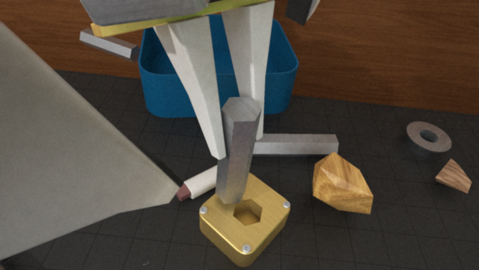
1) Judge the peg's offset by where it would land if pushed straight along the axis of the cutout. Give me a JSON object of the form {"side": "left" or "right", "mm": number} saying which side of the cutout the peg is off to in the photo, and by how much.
{"side": "left", "mm": 17.1}
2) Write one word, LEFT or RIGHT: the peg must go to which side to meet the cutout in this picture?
RIGHT
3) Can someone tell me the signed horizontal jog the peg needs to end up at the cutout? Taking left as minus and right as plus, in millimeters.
+17.1 mm
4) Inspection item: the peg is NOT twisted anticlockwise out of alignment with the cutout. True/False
True
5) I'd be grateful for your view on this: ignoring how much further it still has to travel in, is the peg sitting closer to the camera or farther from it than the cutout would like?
farther
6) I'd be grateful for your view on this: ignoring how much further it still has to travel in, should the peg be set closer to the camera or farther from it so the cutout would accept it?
closer
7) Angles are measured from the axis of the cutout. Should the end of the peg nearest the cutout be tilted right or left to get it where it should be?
right
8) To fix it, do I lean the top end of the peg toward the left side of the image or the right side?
Left side
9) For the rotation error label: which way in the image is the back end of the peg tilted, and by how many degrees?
Right, 2°
